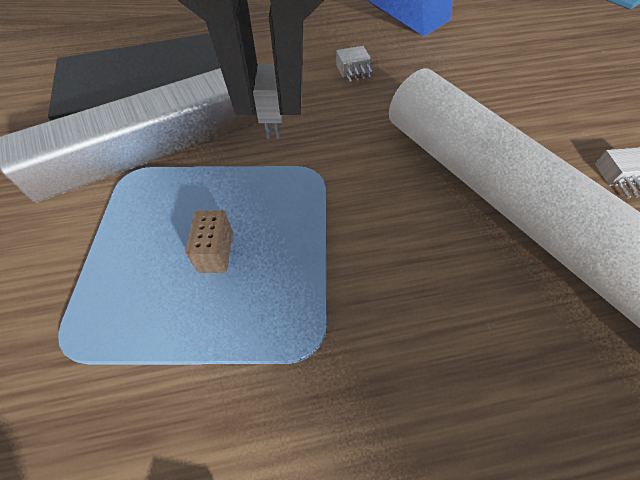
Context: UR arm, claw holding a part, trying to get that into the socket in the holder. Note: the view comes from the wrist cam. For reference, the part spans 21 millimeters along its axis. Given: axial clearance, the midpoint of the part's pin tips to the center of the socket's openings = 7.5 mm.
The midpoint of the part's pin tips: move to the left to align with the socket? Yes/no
yes
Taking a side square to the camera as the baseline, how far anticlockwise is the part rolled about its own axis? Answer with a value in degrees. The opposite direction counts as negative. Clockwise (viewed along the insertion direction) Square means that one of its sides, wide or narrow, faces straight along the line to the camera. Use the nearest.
-9
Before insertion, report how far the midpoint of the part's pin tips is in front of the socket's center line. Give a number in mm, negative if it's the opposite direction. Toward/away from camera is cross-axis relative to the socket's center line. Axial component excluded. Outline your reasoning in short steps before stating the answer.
Tip at (274, 127), socket at (205, 231)
Gap along the axis ≈ 7.5 mm
Pushed straight in, it lands at (276, 142)
Its miss has a component of 68.6 px away from the viewer
Scale that way ≈ 2.05 px/mm
Offset = 68.6 / 2.05 = 33.5 mm
=> -33.5
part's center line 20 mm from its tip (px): (267, 79)
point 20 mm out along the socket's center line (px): (186, 192)
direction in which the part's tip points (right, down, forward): [0.00, 0.54, 0.84]
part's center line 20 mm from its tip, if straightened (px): (267, 79)
